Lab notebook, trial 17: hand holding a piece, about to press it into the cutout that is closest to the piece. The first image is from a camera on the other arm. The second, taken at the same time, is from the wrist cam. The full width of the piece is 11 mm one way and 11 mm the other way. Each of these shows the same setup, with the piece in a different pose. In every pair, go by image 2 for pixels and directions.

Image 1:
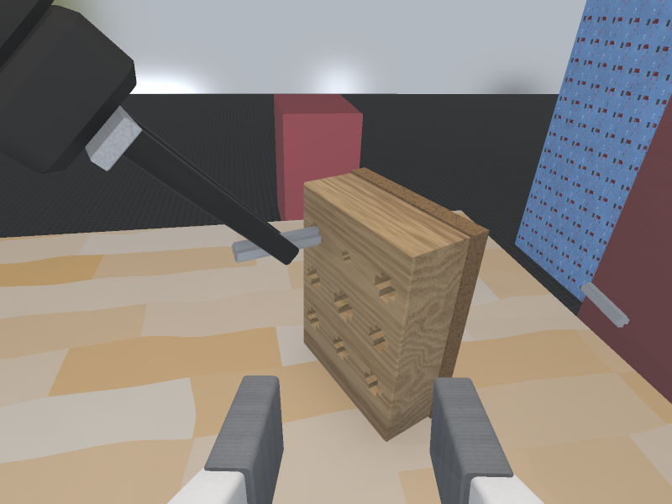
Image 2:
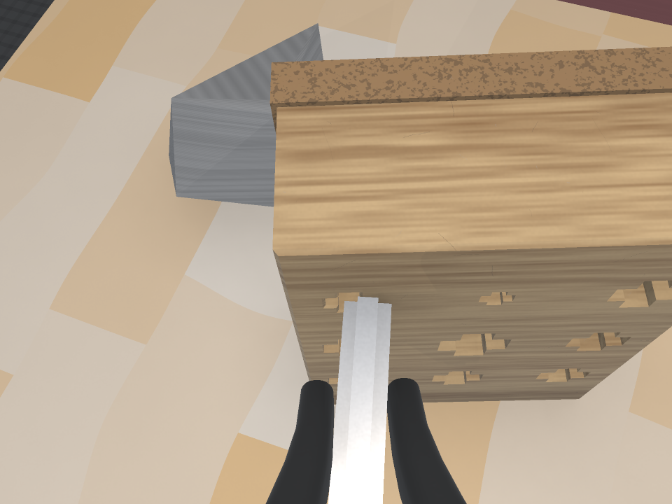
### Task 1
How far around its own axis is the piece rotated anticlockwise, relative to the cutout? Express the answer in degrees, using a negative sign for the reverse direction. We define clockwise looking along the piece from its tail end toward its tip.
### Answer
0

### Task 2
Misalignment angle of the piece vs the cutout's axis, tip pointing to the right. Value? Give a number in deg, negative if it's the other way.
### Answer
+5

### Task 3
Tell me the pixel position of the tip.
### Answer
x=367, y=306

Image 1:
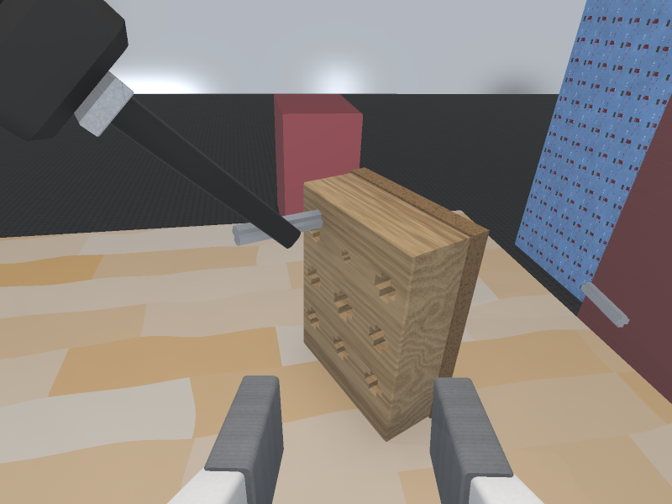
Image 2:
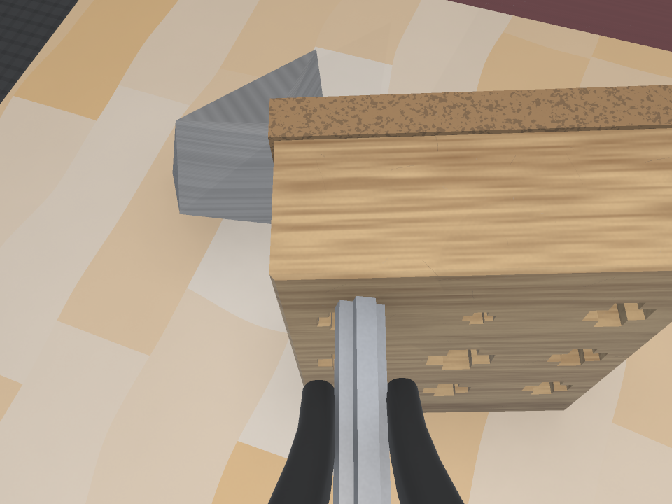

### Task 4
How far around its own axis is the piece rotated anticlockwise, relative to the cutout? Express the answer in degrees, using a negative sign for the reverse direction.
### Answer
-16

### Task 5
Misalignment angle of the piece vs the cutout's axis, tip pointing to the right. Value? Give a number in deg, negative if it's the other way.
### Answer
+1

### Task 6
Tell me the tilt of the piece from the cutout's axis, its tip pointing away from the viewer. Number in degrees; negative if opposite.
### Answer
+2

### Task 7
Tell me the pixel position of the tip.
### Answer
x=359, y=306

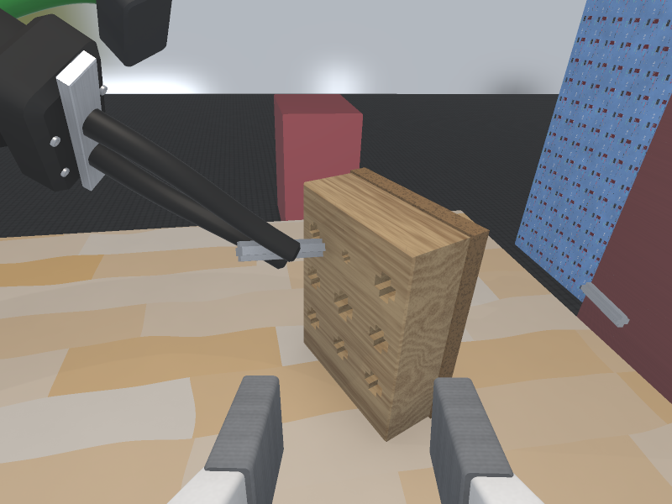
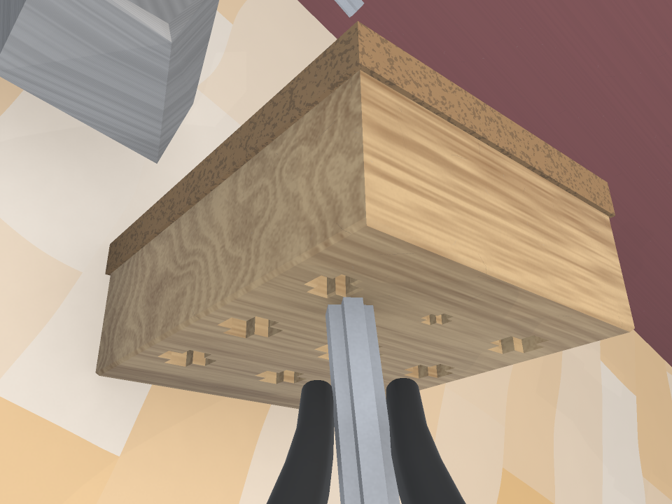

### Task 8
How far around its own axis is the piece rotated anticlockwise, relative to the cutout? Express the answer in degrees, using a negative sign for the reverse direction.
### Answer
+31

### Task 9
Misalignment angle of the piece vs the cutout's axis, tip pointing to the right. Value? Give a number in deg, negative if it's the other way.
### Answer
-4

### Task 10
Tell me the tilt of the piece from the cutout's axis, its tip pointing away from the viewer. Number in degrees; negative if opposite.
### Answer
+11

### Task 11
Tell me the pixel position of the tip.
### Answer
x=349, y=310
